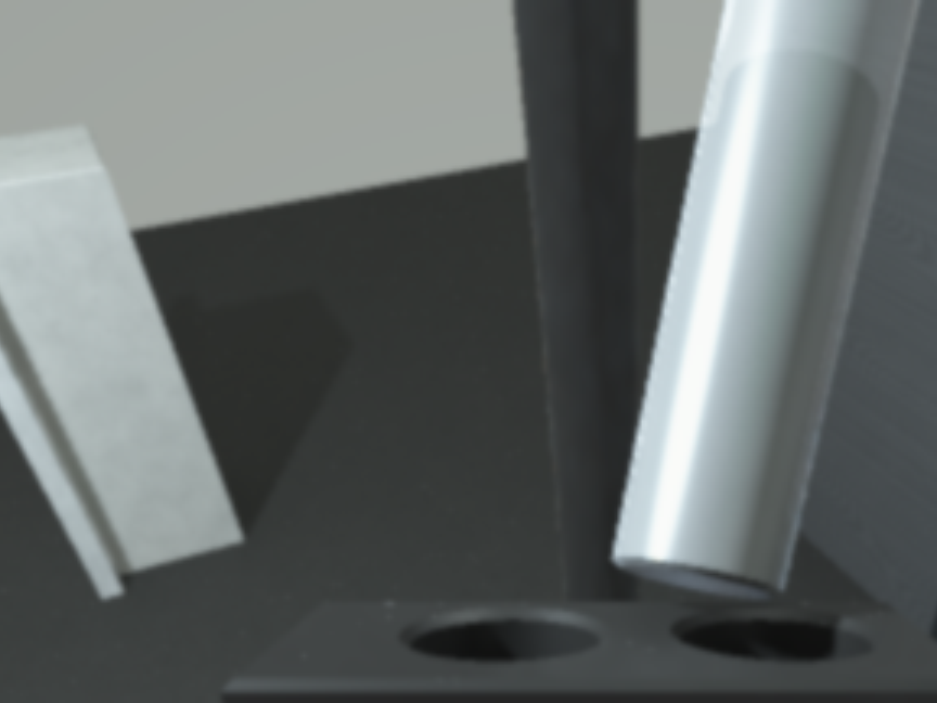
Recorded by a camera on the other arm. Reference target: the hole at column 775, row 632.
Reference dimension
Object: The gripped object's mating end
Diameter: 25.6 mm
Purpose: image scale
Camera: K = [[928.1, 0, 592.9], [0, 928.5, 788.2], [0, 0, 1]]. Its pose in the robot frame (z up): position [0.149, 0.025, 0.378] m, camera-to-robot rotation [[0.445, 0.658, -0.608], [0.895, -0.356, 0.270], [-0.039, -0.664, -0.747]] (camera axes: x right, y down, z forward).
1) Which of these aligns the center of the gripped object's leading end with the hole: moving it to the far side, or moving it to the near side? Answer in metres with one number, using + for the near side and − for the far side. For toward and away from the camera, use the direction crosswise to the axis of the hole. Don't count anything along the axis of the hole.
0.0123
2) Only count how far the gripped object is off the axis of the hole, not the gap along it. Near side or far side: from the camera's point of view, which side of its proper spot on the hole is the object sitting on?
Far side
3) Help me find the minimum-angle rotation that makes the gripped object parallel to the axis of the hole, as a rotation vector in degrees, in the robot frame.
[17, 9, 4]
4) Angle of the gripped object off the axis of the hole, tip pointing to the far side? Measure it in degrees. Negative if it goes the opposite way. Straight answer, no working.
-17.2
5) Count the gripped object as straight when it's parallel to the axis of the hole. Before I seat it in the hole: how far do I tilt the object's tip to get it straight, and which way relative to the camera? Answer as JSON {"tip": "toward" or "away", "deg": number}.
{"tip": "away", "deg": 17.2}
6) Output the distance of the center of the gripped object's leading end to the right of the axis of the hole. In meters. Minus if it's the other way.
-0.0118
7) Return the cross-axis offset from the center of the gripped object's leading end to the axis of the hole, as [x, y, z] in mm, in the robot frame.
[15.8, 3.3, 5.4]
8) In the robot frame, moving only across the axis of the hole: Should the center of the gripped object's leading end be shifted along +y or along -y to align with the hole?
+y
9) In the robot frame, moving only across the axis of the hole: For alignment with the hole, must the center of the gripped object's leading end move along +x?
Yes
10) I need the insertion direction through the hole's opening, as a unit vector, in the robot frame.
[0.35, -0.21, -0.91]
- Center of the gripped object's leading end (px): (696, 582)
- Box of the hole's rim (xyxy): [680, 610, 873, 658]
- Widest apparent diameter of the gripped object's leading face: 154 px
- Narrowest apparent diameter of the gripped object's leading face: 14 px
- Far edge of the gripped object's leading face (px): (695, 588)
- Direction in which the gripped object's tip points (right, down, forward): [-0.20, 0.97, 0.14]
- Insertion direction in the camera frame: [0.00, 0.91, 0.41]
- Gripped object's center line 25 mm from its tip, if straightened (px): (704, 401)
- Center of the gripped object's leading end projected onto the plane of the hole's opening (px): (694, 608)
